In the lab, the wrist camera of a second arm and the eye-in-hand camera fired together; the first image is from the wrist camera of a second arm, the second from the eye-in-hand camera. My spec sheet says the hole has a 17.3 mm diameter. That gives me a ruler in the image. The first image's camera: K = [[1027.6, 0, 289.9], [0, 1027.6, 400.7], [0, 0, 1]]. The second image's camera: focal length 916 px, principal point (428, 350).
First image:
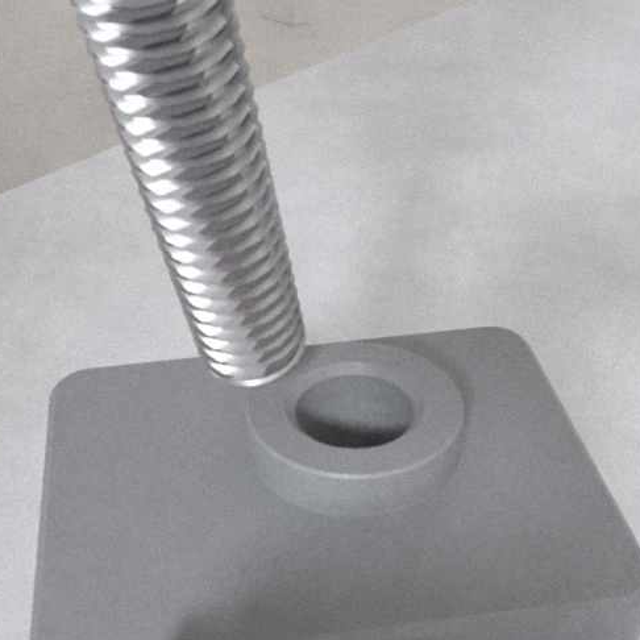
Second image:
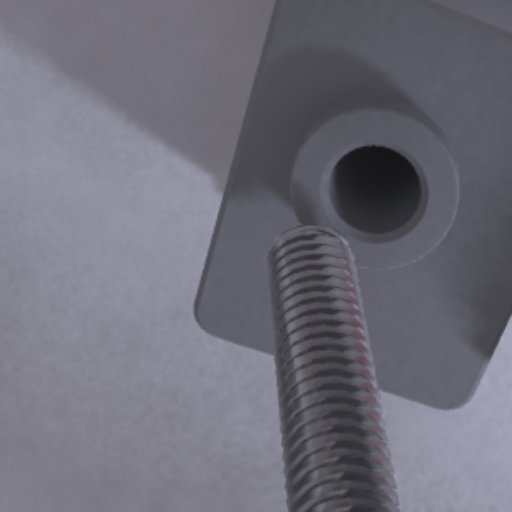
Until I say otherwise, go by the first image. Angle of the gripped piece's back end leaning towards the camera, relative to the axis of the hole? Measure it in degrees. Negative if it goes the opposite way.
17
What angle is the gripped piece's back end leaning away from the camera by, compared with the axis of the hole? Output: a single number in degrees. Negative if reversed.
-17
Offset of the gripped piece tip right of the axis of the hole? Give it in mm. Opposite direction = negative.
-14
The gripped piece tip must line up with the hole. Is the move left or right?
Right
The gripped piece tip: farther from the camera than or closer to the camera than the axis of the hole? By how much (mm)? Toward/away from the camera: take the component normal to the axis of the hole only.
Farther, 6 mm
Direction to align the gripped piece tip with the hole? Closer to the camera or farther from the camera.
Closer
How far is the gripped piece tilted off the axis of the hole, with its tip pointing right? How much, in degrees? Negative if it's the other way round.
7
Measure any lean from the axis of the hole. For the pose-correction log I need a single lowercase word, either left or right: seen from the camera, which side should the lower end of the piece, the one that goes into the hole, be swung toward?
left
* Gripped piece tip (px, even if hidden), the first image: (253, 346)
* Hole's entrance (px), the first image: (354, 402)
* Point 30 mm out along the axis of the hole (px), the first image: (355, 216)
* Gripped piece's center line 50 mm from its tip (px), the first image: (169, 57)
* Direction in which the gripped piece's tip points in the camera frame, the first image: [0.15, 0.56, 0.81]
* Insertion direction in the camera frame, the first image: [0.03, 0.78, 0.62]
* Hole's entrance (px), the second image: (374, 193)
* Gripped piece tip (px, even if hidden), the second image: (309, 256)
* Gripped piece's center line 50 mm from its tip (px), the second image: (338, 466)
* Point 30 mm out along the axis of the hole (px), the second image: (359, 260)
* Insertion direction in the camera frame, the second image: [0.03, -0.50, 0.87]
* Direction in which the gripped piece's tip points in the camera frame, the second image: [-0.17, -0.68, 0.71]
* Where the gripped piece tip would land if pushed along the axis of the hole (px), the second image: (314, 242)
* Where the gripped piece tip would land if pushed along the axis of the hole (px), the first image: (256, 381)
